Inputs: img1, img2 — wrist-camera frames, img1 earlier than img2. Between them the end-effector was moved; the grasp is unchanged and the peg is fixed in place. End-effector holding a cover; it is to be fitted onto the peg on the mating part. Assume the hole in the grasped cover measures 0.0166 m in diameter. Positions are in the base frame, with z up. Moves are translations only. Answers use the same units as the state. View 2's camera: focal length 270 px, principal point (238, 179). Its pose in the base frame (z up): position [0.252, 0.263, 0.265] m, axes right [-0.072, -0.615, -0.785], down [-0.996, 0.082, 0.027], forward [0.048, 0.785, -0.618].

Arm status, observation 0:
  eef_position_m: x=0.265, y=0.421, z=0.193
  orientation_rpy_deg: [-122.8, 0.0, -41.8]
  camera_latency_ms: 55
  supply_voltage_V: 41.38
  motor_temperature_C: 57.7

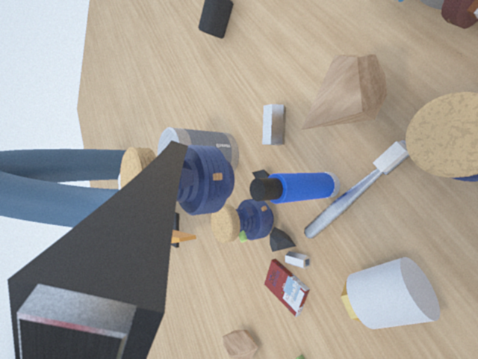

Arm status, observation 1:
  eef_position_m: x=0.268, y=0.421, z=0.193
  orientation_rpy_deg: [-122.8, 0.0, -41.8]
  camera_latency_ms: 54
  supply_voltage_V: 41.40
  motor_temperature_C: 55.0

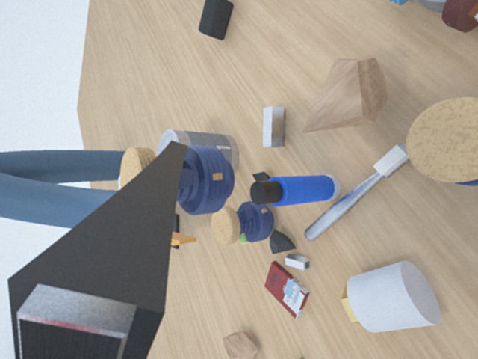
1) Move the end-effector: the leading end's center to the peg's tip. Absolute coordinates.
x=0.257, y=0.410, z=0.172

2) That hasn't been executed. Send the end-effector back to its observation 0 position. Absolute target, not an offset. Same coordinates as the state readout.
x=0.265, y=0.421, z=0.193

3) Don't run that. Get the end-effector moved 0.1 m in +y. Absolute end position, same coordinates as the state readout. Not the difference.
x=0.268, y=0.521, z=0.193
